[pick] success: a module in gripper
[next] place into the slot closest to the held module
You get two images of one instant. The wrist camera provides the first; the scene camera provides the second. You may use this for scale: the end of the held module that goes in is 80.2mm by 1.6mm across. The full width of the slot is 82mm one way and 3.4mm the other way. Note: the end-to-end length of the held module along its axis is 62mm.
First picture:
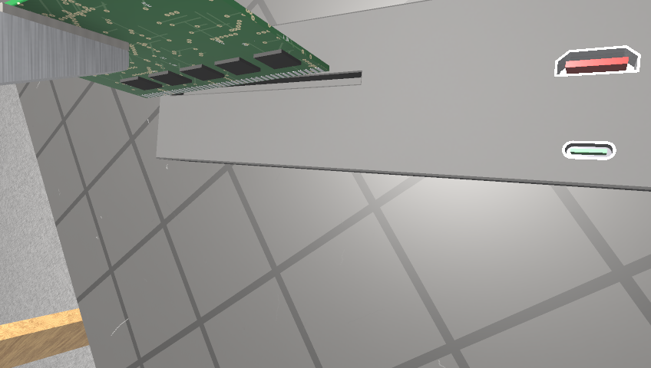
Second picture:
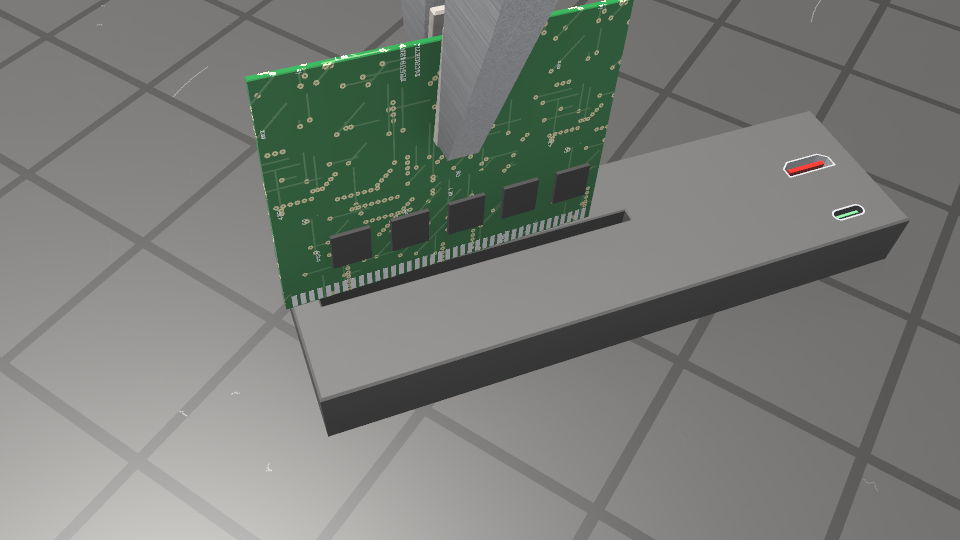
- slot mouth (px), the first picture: [251, 85]
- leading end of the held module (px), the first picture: [225, 84]
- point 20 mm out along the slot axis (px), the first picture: [204, 69]
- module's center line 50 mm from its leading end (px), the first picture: [79, 23]
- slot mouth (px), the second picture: [481, 255]
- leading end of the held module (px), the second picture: [445, 258]
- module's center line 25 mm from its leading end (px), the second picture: [448, 181]
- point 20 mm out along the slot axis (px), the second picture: [484, 200]
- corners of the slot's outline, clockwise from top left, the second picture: [319, 294], [624, 210], [630, 219], [322, 305]
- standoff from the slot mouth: 2.3 mm
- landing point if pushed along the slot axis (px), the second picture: [445, 264]
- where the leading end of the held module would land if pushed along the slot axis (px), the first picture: [230, 85]
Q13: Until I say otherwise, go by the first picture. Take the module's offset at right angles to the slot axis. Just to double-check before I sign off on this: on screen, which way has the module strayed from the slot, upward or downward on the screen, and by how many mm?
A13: Downward, 2.2 mm
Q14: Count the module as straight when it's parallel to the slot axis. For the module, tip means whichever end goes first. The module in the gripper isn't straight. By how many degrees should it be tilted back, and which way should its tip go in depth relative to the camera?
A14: 2°, tip toward the camera
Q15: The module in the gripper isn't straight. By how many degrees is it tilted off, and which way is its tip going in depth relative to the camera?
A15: 2°, tip away from the camera
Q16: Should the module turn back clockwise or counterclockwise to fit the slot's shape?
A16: clockwise
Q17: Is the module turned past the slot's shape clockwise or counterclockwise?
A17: counterclockwise
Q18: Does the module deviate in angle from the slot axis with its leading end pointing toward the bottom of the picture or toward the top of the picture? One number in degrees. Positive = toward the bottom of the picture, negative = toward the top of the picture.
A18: +4
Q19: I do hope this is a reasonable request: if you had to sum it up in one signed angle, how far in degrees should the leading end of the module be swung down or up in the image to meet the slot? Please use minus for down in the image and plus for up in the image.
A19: +4°
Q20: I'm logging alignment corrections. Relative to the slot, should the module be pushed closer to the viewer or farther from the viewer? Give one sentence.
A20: It should be pushed closer to the viewer.
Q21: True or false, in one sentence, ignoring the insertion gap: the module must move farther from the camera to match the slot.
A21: False, it must not move farther from the camera.
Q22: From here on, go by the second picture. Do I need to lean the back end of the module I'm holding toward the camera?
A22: Yes.
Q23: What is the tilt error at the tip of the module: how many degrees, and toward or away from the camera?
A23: 4° toward the camera
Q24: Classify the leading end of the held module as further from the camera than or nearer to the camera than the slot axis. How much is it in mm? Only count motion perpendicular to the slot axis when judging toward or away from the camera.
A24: nearer, 3.2 mm
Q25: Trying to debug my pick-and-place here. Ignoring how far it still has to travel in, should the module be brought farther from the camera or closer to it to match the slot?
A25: Farther
